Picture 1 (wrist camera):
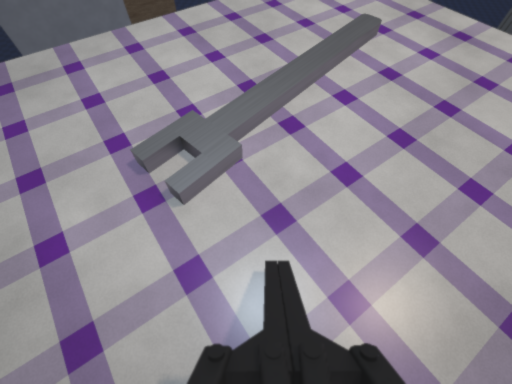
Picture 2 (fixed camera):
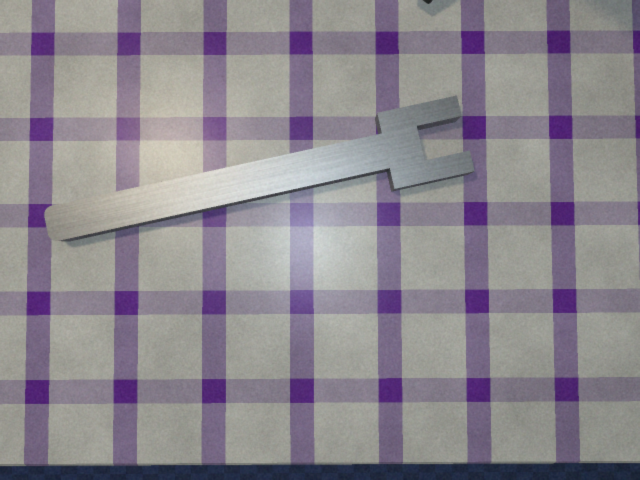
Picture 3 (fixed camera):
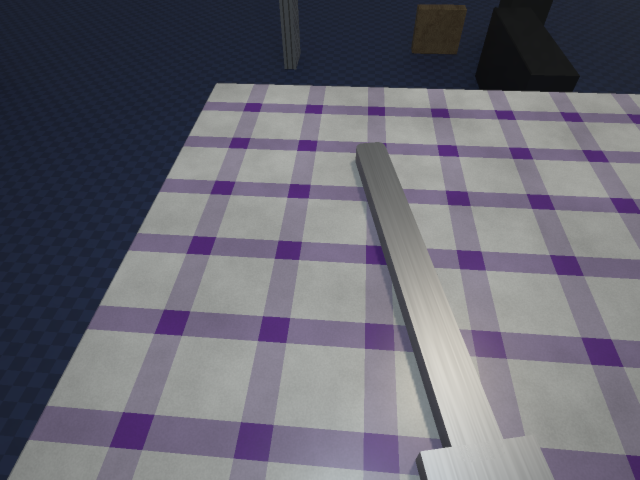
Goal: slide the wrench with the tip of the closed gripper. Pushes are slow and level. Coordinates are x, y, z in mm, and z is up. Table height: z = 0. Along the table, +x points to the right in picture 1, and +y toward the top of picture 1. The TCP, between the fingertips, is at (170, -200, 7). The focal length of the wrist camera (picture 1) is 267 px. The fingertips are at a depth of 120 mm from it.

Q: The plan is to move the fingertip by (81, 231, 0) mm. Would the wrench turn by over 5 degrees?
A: Yes.

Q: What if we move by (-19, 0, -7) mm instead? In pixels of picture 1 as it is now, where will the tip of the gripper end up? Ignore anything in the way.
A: (235, 274)
